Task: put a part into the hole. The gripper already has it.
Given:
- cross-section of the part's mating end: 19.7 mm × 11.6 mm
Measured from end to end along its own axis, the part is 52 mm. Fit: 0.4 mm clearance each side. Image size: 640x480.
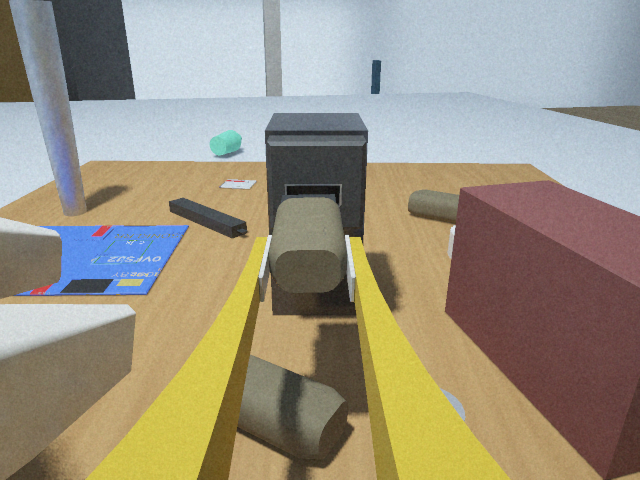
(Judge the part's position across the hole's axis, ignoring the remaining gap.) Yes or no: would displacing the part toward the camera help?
Yes
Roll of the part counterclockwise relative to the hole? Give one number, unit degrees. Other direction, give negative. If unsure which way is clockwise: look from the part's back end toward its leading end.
0.8
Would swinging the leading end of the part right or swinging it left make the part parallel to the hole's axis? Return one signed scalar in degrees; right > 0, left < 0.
0.3
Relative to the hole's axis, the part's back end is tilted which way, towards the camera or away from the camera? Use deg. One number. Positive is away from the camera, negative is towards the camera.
0.0
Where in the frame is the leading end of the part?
[308, 208]
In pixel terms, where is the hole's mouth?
[313, 200]
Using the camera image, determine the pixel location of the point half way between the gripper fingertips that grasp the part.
[308, 245]
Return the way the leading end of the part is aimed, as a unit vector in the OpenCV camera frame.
[-0.01, -0.39, 0.92]
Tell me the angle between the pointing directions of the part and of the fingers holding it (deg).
0.5
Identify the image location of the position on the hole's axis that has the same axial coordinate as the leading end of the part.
[313, 205]
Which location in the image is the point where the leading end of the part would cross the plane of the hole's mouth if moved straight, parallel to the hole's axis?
[308, 204]
